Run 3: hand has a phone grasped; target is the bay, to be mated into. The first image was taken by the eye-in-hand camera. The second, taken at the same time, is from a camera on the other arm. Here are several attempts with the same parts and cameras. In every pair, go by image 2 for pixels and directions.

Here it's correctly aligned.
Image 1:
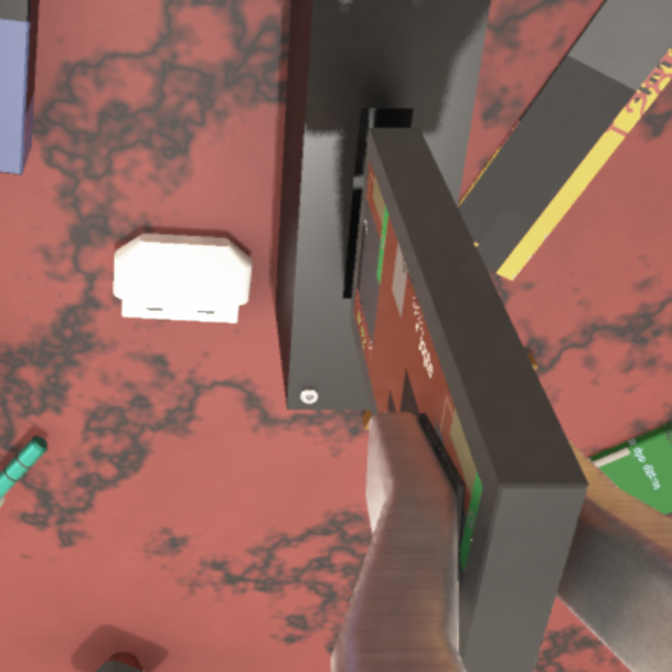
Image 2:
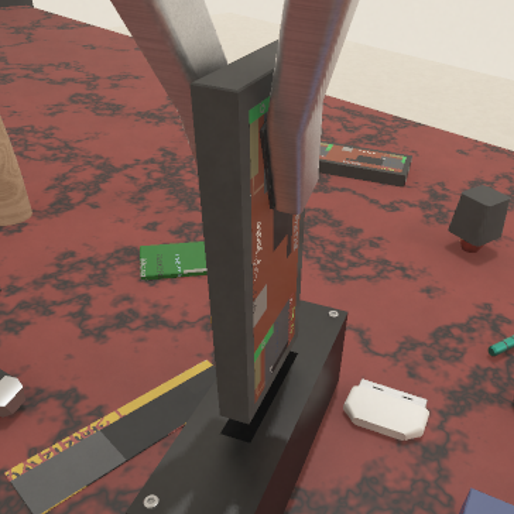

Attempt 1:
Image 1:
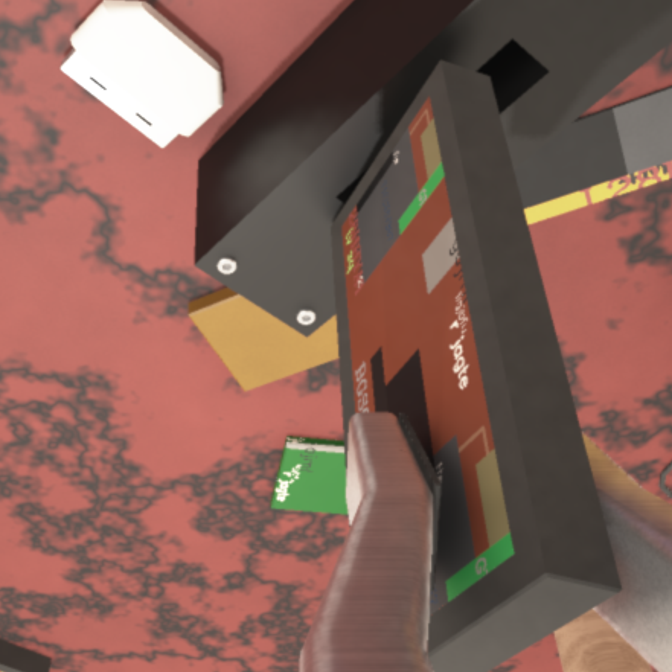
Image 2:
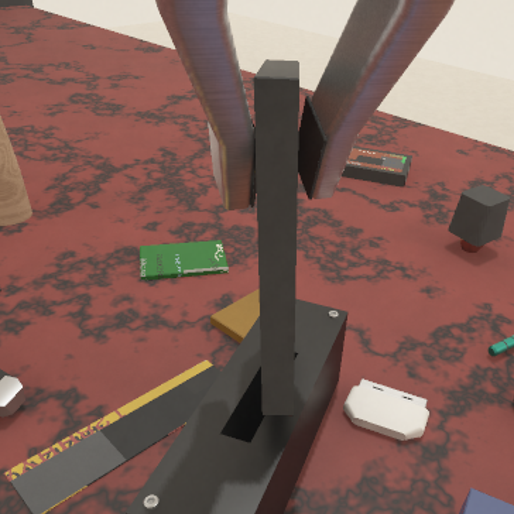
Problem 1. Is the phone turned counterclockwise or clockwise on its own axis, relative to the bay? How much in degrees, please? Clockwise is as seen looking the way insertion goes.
19 degrees counterclockwise
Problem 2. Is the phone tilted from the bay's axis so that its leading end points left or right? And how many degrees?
1 degree right
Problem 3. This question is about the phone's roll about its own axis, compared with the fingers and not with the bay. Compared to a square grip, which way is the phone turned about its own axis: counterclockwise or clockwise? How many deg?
19 degrees clockwise
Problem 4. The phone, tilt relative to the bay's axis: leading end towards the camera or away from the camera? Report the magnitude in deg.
8 degrees towards

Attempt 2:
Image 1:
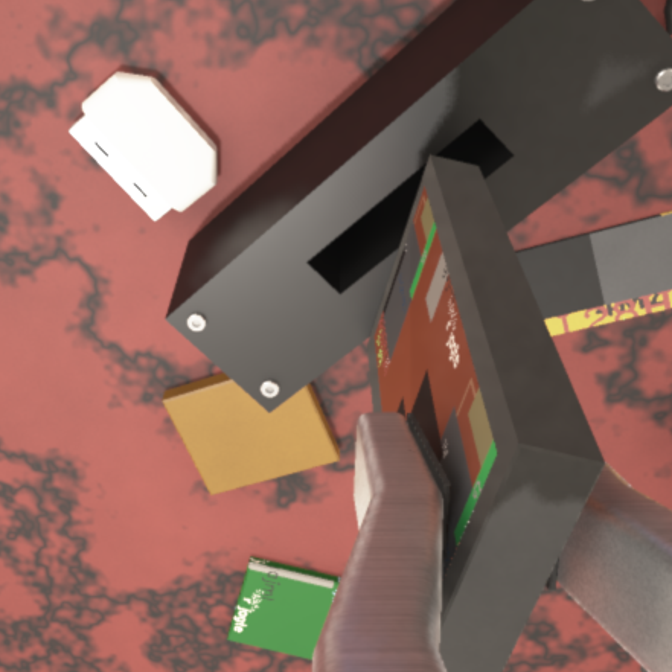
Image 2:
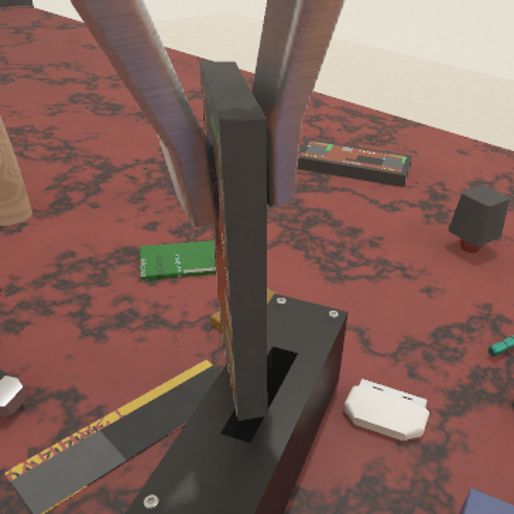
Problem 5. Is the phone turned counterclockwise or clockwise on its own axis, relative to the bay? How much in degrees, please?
33 degrees counterclockwise
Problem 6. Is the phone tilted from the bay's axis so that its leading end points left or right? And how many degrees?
0 degrees
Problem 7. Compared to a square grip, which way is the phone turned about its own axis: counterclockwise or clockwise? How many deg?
11 degrees clockwise
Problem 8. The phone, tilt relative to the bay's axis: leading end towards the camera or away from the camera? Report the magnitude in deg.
0 degrees

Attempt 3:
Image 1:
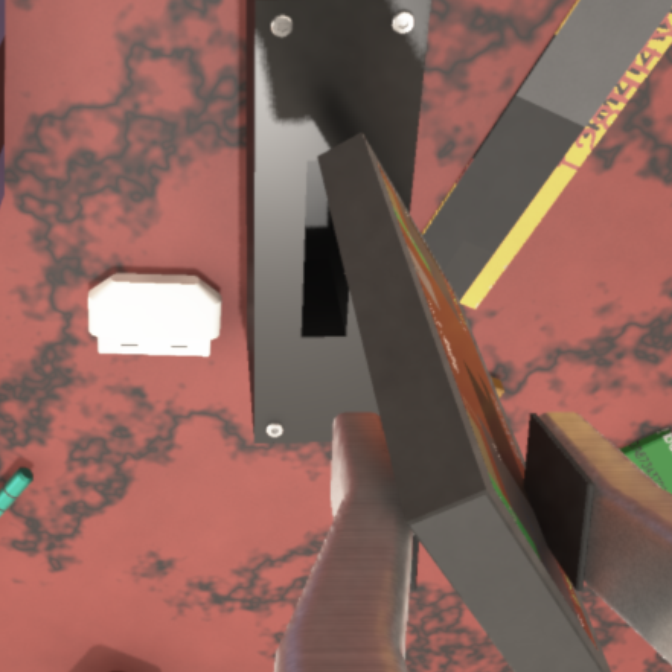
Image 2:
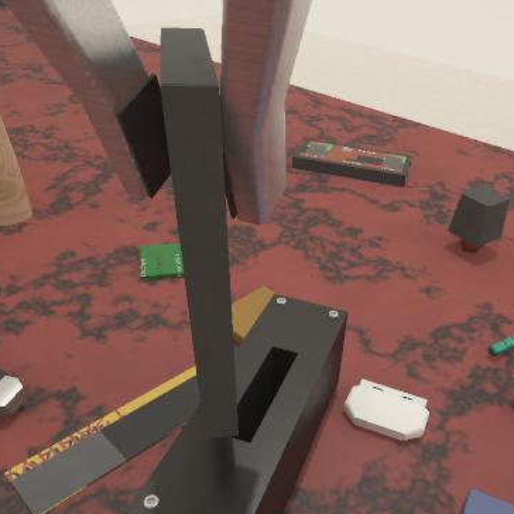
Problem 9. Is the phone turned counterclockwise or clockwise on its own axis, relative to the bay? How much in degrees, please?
30 degrees counterclockwise
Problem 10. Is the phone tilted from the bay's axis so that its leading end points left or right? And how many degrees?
0 degrees
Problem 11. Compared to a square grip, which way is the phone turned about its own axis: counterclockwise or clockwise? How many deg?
32 degrees counterclockwise
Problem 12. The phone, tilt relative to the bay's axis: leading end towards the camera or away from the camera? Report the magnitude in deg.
0 degrees

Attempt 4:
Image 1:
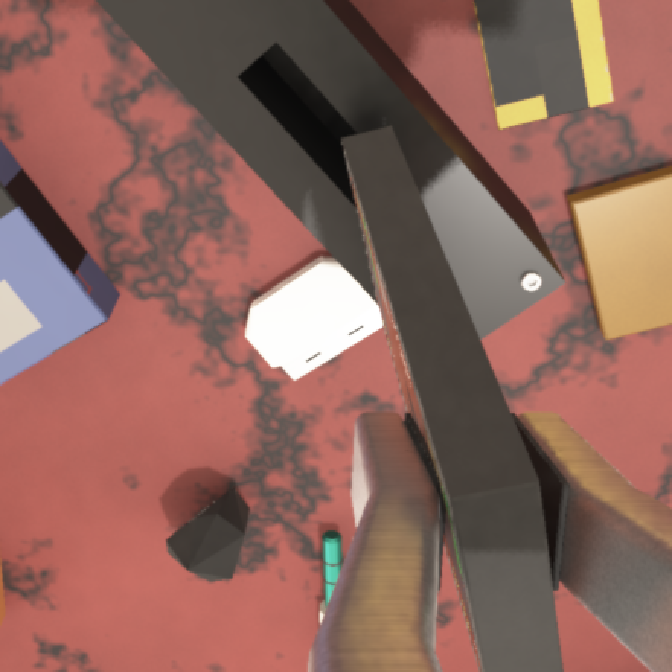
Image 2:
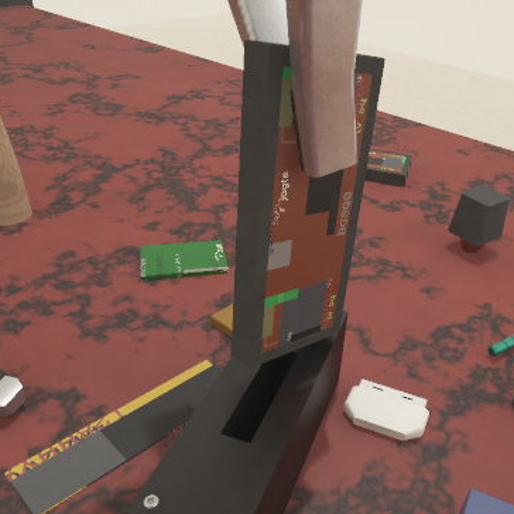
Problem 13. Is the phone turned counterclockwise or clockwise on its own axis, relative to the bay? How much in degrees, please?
28 degrees clockwise
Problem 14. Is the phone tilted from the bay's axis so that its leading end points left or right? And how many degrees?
4 degrees left
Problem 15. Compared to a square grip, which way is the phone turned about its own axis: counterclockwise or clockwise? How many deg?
16 degrees counterclockwise
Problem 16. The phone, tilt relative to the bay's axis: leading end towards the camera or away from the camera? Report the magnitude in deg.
10 degrees towards

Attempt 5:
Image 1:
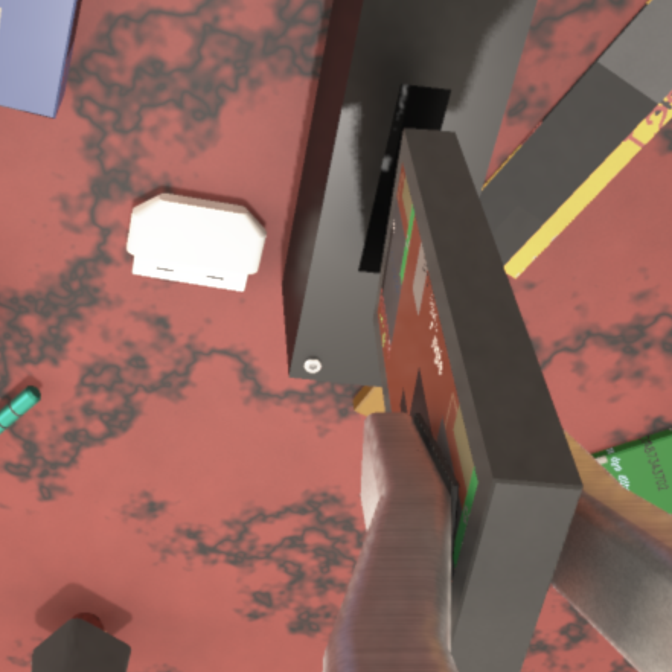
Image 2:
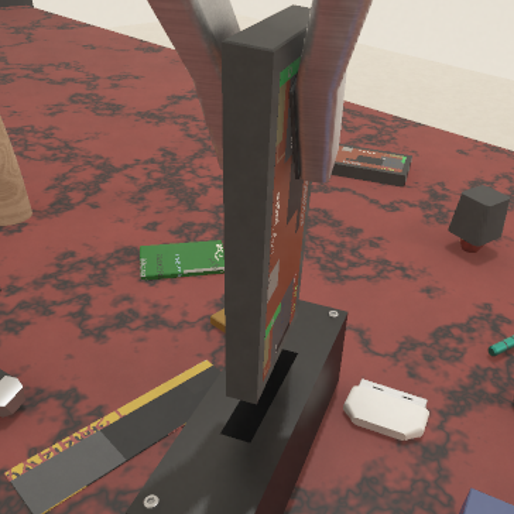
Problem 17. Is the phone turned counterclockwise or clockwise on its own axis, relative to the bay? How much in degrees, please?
4 degrees counterclockwise
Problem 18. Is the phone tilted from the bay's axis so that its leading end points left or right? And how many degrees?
3 degrees left
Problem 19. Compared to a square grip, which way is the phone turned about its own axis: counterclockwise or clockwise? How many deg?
2 degrees clockwise
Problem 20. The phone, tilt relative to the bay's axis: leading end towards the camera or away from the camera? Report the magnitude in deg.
1 degree away
